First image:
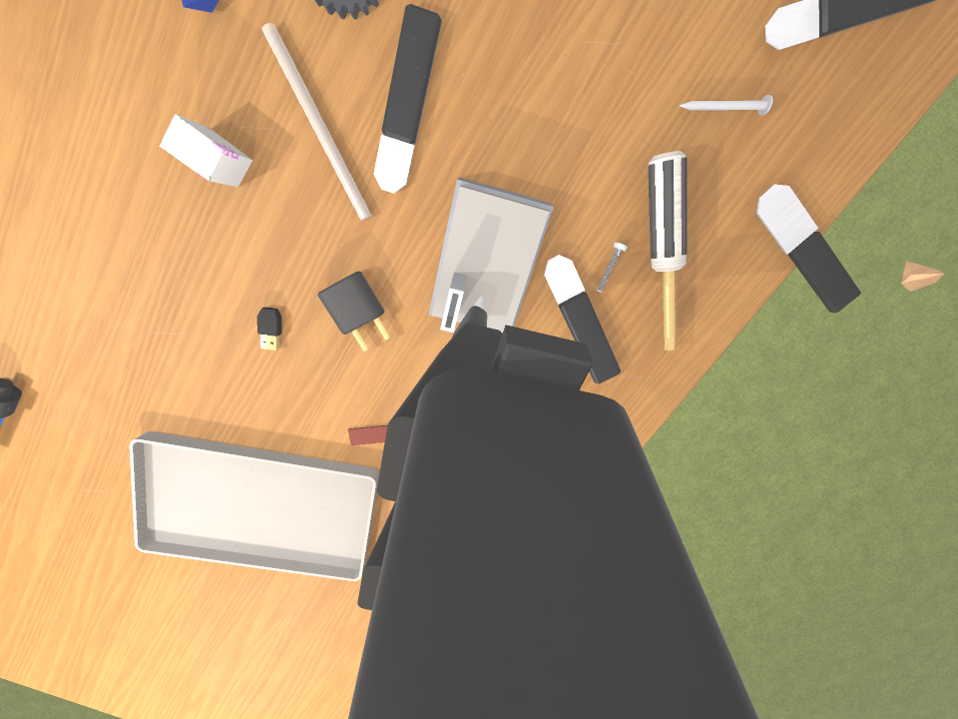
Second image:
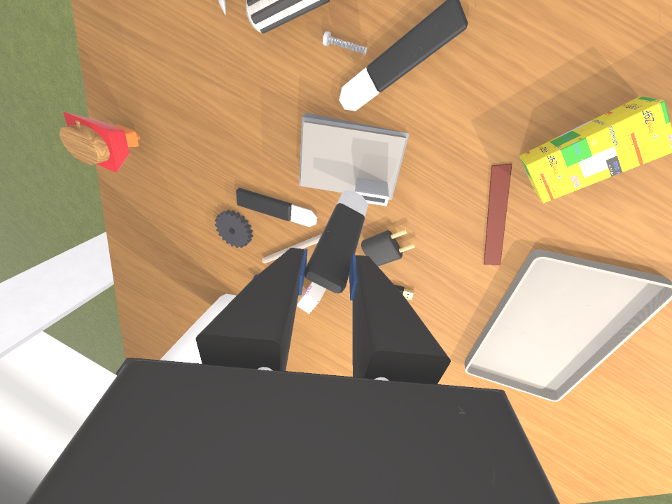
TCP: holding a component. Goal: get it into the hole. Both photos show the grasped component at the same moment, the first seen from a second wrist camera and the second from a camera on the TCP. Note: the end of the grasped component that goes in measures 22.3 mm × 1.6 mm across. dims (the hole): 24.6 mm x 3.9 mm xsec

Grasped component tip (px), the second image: [357, 193]
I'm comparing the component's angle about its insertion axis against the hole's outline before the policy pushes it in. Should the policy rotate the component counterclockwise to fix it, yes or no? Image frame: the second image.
Yes.
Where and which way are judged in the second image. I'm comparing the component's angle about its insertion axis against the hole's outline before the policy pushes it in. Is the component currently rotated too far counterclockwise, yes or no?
No.
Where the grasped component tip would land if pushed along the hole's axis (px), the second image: [358, 184]
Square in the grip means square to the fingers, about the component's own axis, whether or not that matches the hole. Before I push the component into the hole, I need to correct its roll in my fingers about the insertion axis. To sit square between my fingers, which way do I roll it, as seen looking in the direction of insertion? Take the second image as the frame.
Counterclockwise
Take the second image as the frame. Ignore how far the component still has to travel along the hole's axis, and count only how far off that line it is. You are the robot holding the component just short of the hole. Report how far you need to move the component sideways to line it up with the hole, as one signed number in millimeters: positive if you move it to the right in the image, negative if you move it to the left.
+11.9 mm
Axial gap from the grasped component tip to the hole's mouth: 20.2 mm
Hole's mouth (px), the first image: [451, 311]
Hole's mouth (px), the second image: [371, 198]
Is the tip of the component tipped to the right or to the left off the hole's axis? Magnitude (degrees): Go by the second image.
Right, 7 deg
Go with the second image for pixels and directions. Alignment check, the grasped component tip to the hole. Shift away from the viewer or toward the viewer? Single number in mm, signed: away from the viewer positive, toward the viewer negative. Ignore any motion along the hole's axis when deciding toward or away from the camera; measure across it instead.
13.2
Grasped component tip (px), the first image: [472, 308]
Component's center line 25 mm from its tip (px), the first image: [470, 320]
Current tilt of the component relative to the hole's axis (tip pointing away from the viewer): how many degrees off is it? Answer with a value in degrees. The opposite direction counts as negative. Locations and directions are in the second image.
-1
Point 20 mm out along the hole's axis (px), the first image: [448, 323]
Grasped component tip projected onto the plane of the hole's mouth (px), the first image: [474, 296]
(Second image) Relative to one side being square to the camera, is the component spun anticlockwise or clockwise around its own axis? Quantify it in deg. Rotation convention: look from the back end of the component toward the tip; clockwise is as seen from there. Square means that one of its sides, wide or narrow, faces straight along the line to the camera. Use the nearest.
Clockwise, 8 deg
